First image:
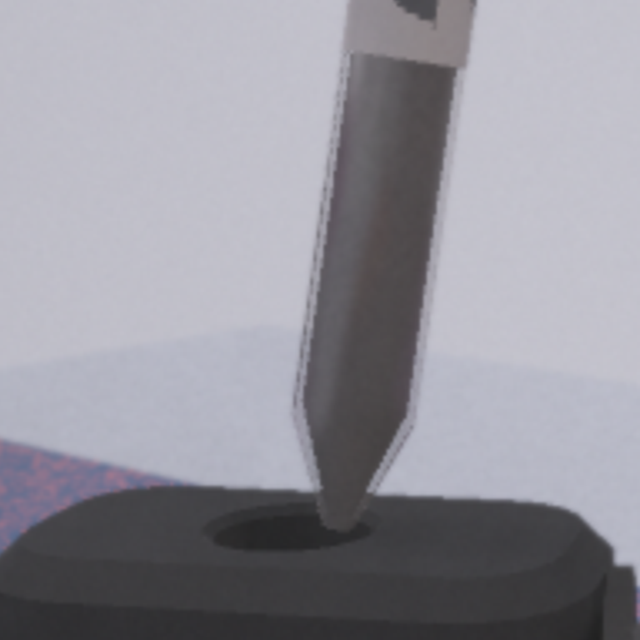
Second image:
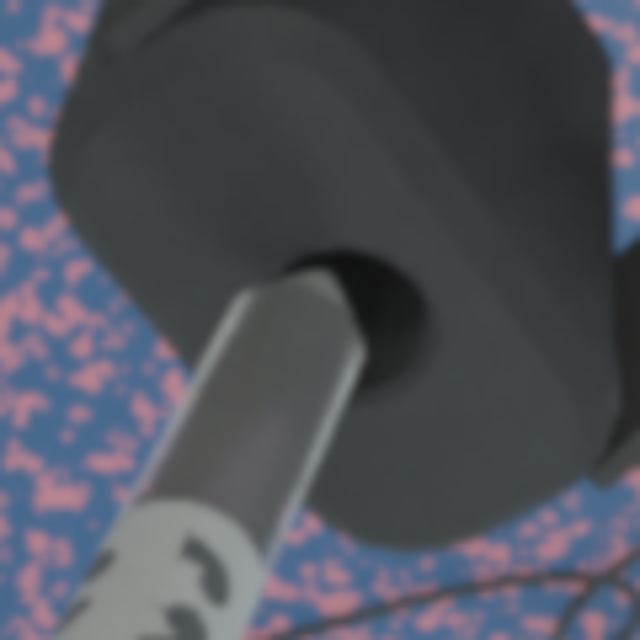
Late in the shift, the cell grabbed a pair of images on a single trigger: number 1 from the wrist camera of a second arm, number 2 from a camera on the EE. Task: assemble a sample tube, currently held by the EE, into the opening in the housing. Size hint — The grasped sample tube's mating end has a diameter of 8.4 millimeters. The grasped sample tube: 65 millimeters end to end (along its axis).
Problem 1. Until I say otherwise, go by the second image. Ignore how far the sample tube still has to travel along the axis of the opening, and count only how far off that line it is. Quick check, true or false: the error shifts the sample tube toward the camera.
True
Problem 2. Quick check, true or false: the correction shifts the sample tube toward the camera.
False
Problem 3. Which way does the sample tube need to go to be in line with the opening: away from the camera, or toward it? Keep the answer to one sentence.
It needs to go away from the camera.
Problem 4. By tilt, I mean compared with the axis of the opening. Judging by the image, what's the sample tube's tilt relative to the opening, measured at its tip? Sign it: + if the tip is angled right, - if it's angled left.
8°
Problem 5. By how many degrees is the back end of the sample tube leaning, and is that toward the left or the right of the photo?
8°, toward the left.
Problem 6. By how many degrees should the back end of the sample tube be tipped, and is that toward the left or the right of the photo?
8°, toward the right.
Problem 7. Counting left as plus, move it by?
-2.0 mm
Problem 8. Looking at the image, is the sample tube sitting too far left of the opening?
Yes
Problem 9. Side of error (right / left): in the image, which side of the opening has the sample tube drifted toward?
Left
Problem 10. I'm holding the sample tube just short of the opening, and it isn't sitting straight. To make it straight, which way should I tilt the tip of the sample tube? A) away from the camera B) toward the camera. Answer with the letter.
B
